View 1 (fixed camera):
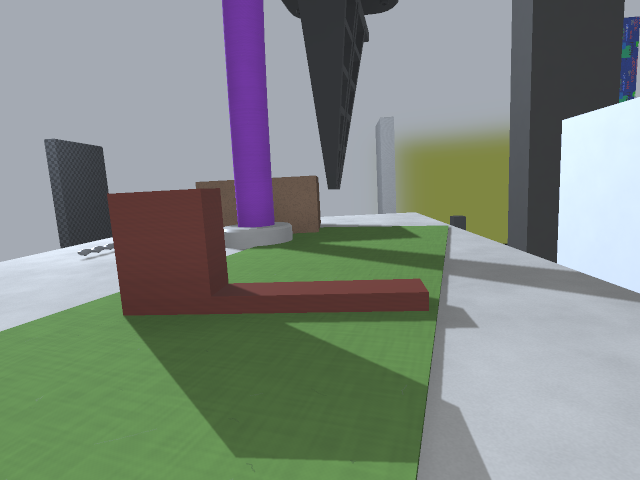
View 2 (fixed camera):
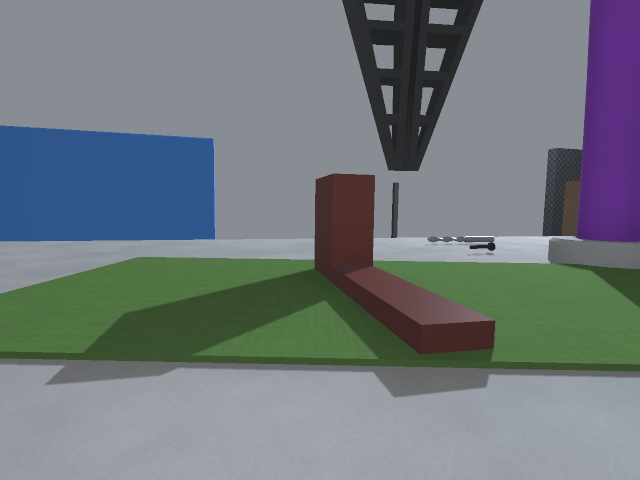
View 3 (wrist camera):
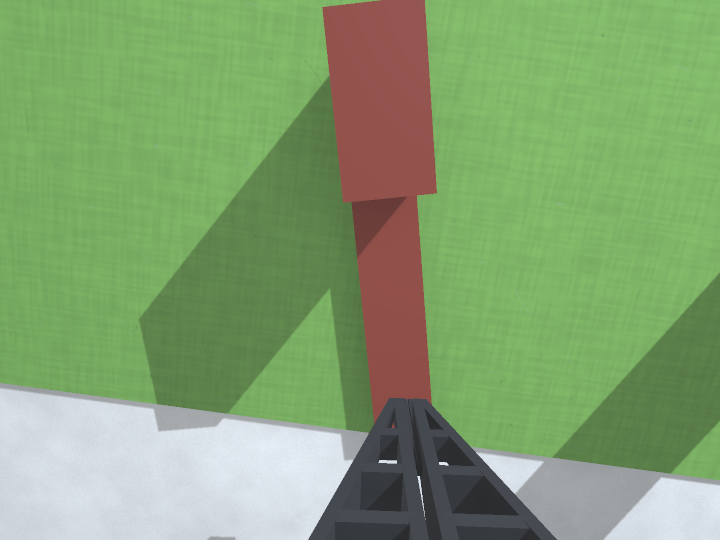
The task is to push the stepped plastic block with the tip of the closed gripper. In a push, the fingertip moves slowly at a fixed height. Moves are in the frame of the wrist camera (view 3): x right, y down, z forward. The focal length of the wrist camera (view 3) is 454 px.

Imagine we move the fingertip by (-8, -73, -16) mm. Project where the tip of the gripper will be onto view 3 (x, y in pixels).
(386, 168)

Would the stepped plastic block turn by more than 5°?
No.
